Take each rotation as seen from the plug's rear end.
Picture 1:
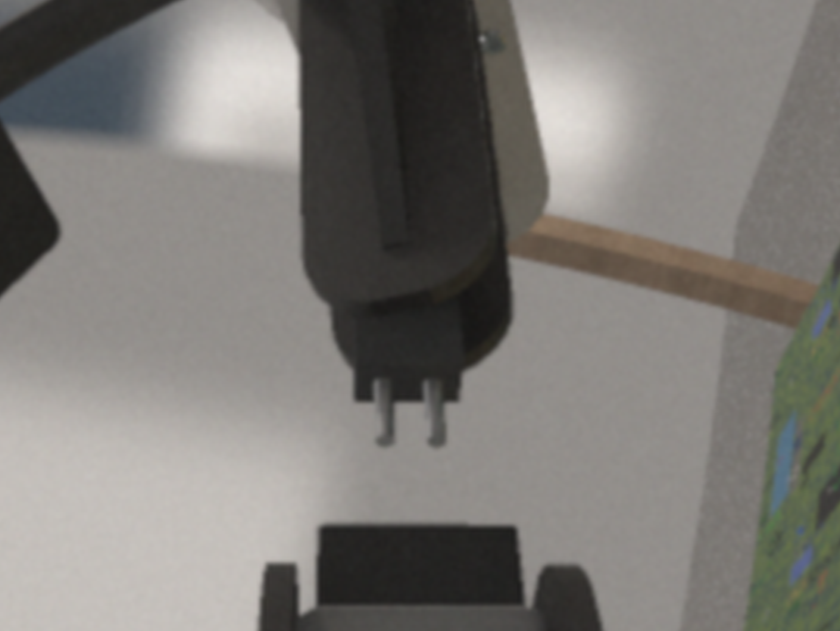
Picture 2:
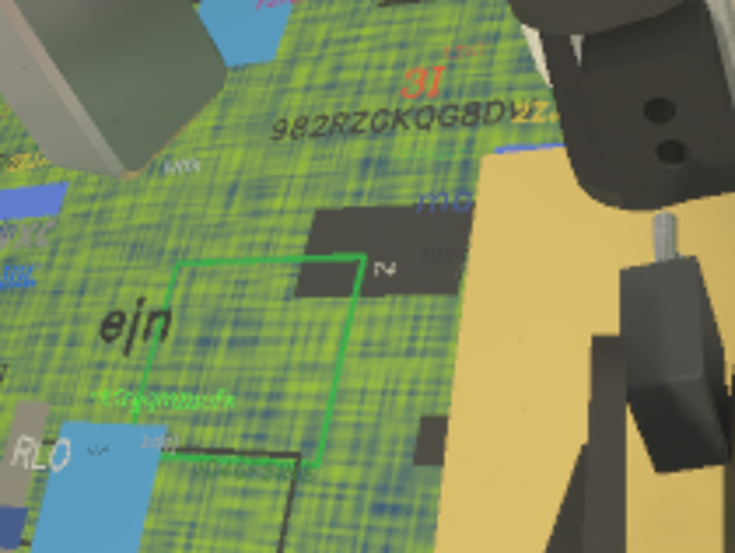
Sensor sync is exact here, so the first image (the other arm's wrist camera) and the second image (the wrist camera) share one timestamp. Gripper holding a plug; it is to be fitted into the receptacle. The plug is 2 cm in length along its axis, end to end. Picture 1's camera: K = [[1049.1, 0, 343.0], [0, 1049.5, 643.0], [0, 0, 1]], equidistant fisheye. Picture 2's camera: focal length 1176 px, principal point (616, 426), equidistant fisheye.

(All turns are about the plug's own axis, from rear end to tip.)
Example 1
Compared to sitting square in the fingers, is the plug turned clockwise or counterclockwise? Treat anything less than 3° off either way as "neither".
counterclockwise
